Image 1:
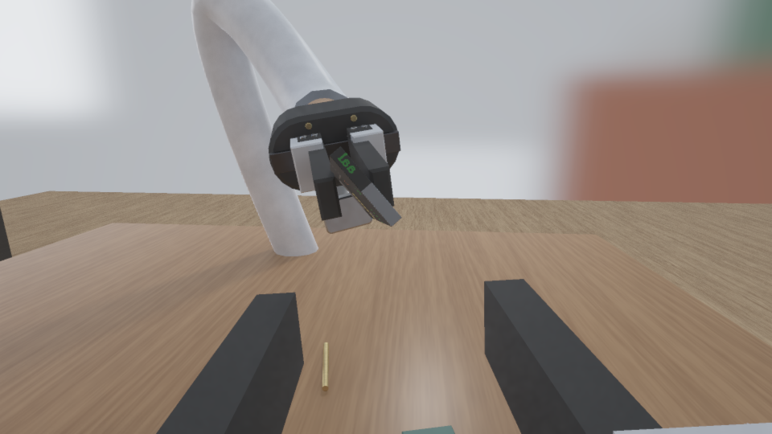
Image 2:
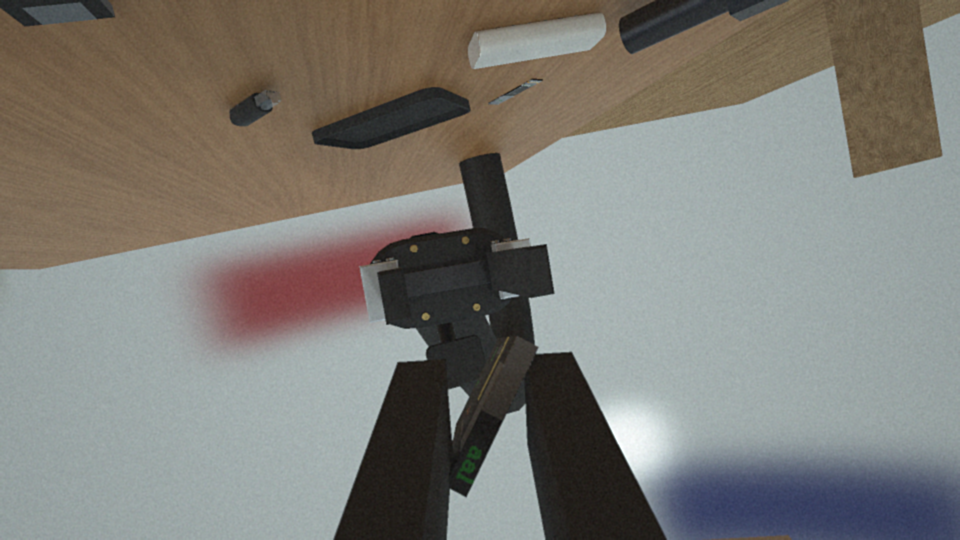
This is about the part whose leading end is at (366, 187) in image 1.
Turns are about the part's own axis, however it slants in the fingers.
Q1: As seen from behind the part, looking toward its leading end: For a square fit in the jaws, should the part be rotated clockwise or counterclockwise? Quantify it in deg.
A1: counterclockwise, 30°
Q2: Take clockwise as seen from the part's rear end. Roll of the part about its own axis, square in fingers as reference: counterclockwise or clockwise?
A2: clockwise
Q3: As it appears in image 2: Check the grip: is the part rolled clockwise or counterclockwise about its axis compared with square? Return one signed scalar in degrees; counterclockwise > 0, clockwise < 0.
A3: -30
